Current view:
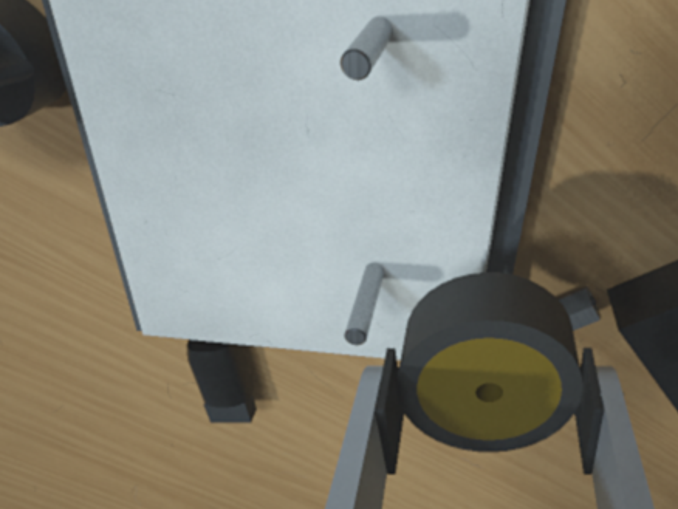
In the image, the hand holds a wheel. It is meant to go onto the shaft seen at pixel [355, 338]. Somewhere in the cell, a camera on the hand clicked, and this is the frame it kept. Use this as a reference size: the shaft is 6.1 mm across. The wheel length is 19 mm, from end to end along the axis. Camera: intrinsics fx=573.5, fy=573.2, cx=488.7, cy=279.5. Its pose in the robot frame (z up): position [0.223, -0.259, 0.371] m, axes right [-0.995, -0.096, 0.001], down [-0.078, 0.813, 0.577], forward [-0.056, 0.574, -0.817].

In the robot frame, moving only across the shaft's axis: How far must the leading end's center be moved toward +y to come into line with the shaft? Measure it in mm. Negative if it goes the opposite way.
+3
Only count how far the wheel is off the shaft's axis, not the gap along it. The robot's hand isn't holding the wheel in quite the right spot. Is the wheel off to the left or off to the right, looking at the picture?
It's off to the right.
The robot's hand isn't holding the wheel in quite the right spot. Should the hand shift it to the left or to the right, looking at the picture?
It should shift it to the left.
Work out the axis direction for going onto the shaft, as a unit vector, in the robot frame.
[0.00, 0.00, -1.00]
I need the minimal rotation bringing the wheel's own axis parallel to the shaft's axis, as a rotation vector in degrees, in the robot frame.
[0, 0, 0]
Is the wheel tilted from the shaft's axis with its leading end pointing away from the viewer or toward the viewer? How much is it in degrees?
0°
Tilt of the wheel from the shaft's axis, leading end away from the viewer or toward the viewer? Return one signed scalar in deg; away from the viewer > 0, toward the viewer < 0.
0
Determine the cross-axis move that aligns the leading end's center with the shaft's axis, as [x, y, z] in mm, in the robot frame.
[35.1, 3.1, 0.0]
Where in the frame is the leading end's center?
(489, 339)
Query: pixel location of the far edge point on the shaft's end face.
(354, 345)
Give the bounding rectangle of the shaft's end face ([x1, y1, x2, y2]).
[345, 330, 364, 345]
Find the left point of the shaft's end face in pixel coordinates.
(345, 336)
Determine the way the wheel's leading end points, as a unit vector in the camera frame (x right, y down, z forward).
[0.00, -0.58, 0.82]
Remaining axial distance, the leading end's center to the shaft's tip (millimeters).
0 mm
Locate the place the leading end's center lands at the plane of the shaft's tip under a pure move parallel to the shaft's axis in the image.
(489, 338)
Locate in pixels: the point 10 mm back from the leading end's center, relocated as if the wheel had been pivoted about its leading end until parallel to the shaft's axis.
(489, 365)
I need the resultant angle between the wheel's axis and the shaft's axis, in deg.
0
